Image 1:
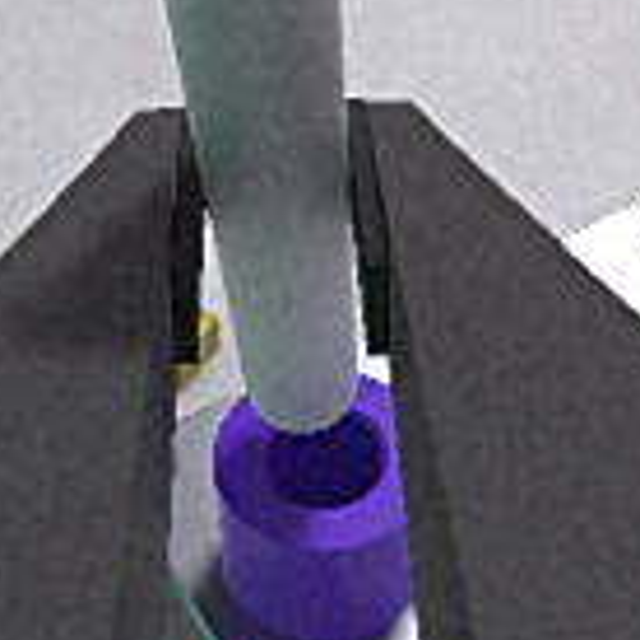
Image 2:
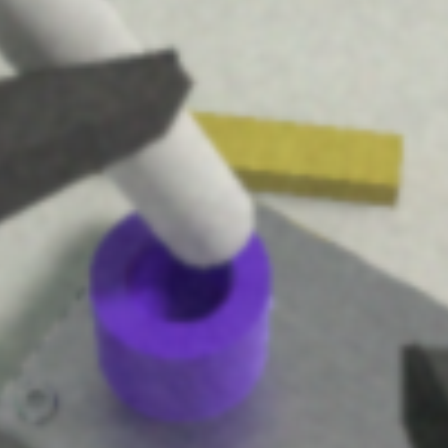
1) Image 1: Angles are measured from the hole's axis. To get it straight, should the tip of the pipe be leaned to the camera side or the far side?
Lean it 19° to the camera side.
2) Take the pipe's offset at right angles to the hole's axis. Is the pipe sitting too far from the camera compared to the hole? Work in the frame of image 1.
Yes
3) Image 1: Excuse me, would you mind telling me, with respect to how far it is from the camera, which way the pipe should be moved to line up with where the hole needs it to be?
Nearer the camera
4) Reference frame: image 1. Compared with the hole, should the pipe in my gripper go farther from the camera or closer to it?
It should go closer to the camera.
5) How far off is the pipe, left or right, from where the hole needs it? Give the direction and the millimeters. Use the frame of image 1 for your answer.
2.0 mm left
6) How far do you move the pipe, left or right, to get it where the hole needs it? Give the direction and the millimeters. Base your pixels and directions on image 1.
2.0 mm right
